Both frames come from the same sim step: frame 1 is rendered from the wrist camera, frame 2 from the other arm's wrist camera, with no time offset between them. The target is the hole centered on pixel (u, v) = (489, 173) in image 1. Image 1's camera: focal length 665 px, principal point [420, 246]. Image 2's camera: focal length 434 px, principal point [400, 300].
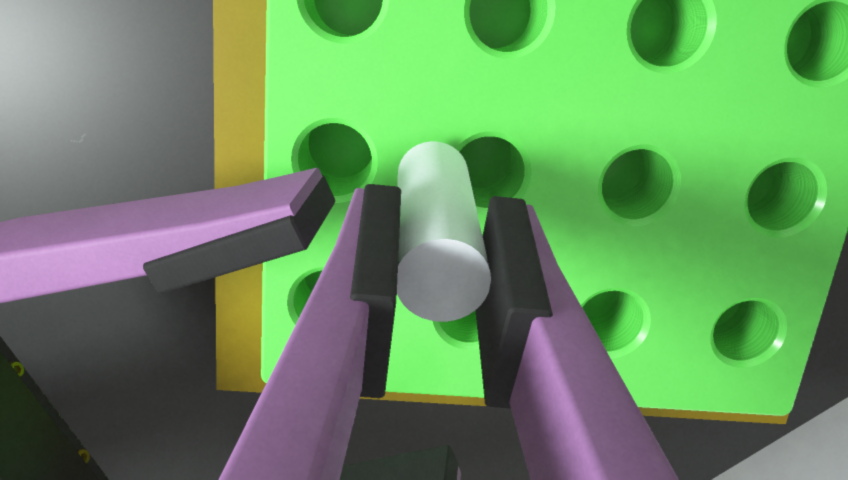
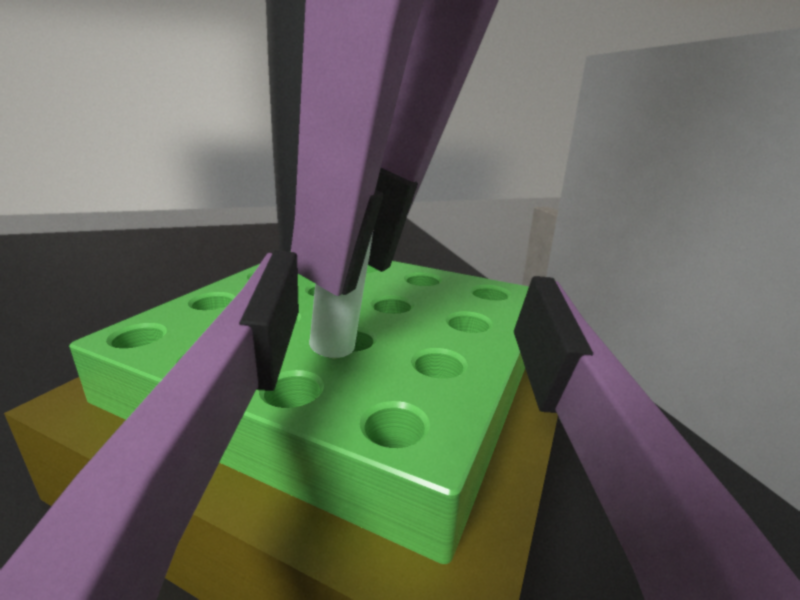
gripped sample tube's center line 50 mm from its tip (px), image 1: [441, 271]
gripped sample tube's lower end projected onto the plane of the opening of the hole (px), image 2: [332, 354]
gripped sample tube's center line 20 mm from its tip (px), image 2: [337, 303]
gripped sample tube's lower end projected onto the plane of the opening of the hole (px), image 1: [431, 170]

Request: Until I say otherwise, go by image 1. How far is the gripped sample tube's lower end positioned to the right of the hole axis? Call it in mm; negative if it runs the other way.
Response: -15.2

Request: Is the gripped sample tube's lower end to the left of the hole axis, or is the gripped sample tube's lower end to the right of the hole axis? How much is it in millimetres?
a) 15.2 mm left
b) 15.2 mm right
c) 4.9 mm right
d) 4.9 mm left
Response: a
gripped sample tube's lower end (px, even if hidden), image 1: [432, 173]

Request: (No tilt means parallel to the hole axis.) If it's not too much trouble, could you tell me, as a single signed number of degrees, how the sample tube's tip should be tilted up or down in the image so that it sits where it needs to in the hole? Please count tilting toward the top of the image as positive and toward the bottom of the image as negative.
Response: -9°

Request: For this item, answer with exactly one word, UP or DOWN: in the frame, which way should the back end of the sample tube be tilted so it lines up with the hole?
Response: UP
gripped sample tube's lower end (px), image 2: [332, 346]

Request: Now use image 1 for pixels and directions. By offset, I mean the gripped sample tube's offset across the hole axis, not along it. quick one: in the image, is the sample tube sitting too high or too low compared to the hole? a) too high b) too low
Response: a

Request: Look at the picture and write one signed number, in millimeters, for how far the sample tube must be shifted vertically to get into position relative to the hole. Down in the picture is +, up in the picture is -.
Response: +1.1 mm
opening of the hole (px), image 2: [351, 338]

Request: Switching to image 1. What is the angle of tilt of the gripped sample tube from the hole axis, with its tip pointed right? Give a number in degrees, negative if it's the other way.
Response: 1

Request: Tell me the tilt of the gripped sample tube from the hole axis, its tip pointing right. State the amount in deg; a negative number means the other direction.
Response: 1
